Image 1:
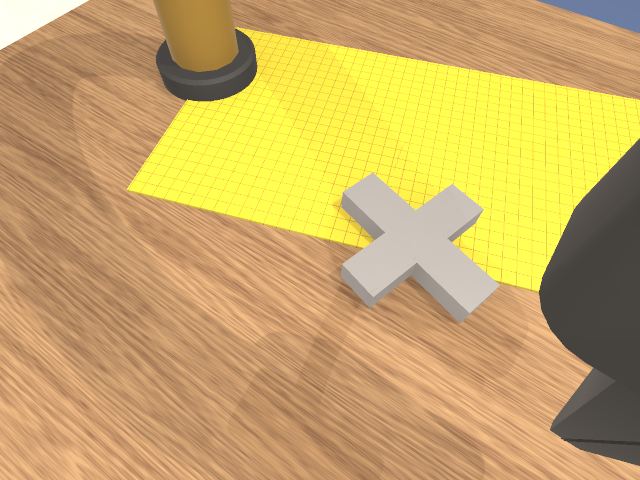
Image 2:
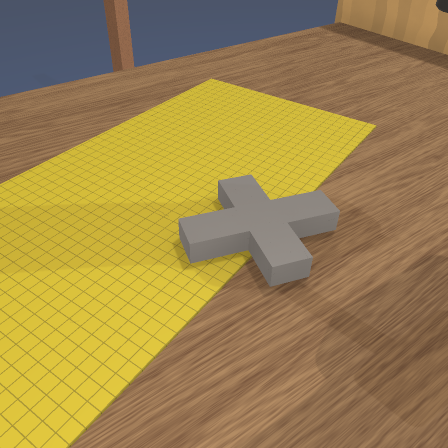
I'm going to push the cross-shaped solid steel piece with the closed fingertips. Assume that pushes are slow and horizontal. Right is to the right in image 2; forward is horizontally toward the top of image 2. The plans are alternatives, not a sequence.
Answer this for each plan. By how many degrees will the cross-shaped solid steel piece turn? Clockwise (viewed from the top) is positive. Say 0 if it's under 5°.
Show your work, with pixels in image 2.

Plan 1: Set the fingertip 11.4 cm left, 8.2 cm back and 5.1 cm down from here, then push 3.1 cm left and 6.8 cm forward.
Center of mass: (259, 224)
Path: (295, 316) to (239, 239)
Looking along the push, its line passes 2.2 cm left of the center of mass.
Pushing on the left turns it clockwise.
Answer: 16

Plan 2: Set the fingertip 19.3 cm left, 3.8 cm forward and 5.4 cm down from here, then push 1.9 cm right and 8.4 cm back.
Center of mass: (259, 224)
Path: (177, 198) to (196, 274)
Looking along the push, its line passes 5.5 cm right of the center of mass.
Pushing on the right turns it counterclockwise.
Answer: -37
